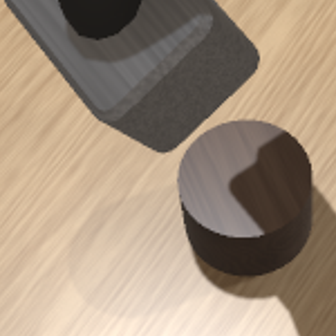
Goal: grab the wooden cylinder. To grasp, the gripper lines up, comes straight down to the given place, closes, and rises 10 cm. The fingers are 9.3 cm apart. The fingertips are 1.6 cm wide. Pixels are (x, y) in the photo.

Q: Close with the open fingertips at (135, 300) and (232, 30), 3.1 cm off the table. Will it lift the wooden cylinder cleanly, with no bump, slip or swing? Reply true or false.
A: false
